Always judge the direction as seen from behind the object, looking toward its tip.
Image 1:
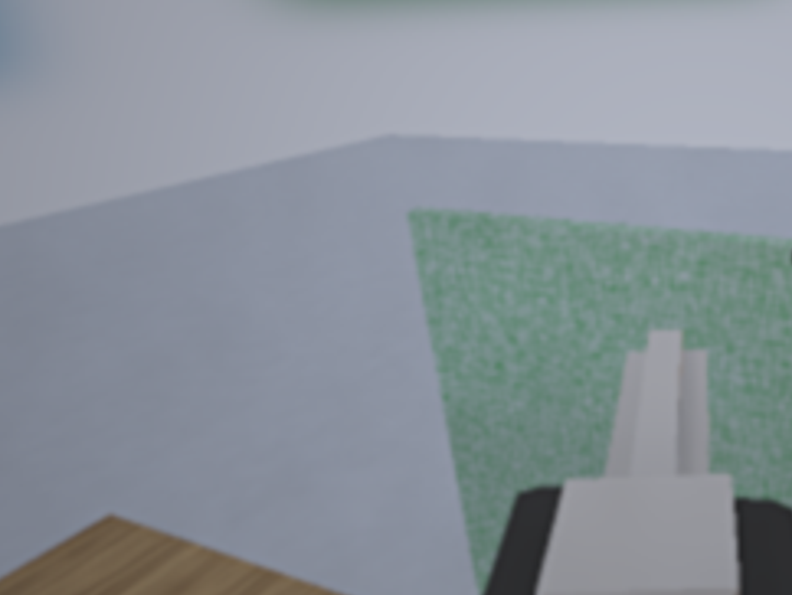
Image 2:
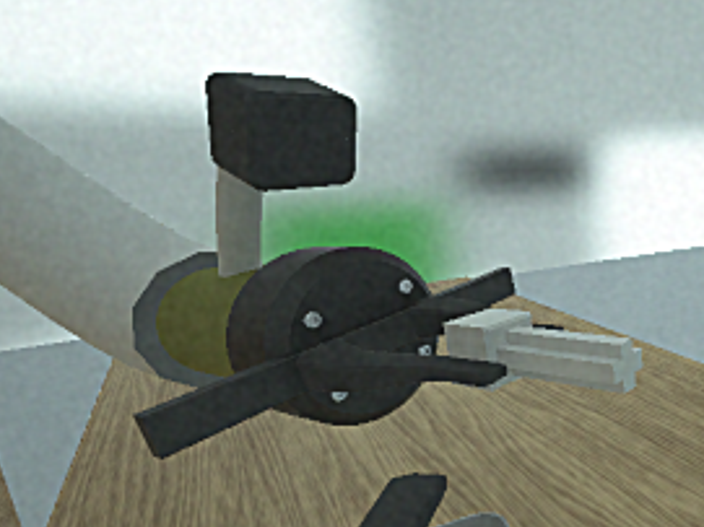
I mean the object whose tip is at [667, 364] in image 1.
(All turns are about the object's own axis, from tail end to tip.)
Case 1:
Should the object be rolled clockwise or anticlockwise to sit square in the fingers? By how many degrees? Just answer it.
6.7° clockwise
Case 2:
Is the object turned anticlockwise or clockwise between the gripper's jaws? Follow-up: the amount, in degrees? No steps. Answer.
6.7° anticlockwise
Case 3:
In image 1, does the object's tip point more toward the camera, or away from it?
Away
